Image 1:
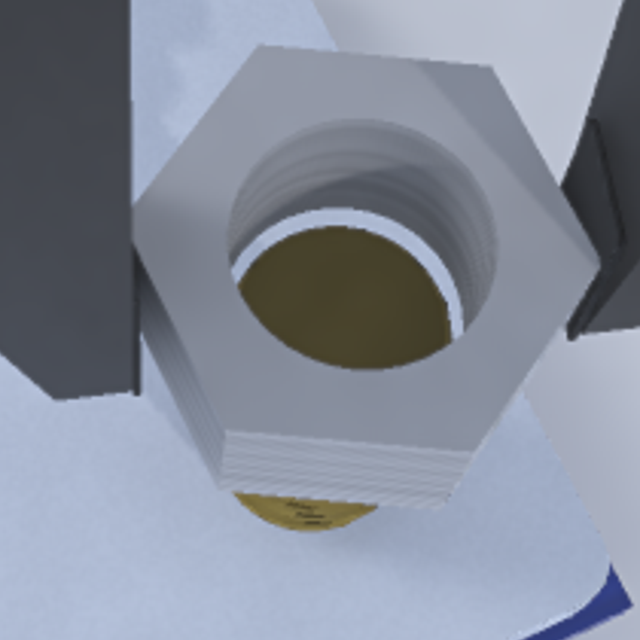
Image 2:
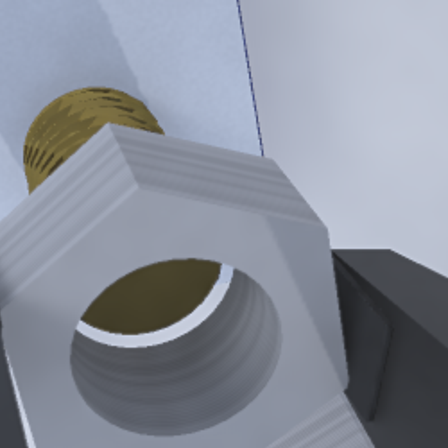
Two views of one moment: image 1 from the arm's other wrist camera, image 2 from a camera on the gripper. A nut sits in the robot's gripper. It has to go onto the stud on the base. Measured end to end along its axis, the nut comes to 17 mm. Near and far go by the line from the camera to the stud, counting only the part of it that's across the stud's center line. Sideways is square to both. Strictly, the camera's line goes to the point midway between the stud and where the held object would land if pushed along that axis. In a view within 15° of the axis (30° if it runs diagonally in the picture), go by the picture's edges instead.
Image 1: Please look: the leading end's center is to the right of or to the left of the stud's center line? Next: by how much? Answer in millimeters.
0.0 mm
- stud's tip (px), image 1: (339, 326)
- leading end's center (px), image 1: (341, 320)
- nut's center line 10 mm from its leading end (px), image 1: (353, 276)
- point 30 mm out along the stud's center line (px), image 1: (381, 176)
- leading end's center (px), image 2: (141, 269)
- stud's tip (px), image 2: (138, 265)
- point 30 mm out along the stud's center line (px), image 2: (205, 425)
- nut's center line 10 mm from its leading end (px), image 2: (160, 314)
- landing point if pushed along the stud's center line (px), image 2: (139, 264)
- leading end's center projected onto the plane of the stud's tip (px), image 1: (340, 325)
